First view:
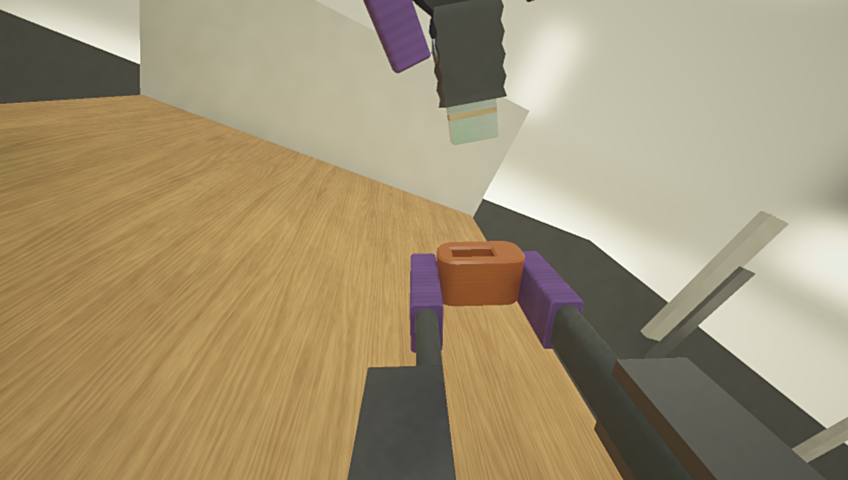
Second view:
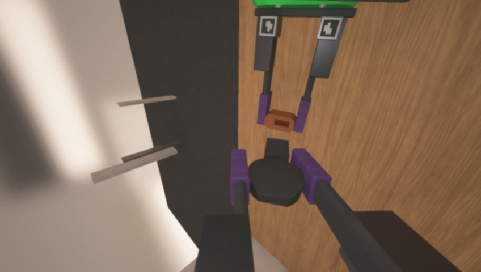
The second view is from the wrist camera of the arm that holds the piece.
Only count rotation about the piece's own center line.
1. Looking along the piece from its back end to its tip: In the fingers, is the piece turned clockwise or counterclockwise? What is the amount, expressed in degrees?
0.6 degrees clockwise

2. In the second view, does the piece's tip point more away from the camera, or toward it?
away

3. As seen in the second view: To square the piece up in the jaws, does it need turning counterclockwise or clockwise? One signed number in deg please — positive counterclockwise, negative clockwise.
0.6
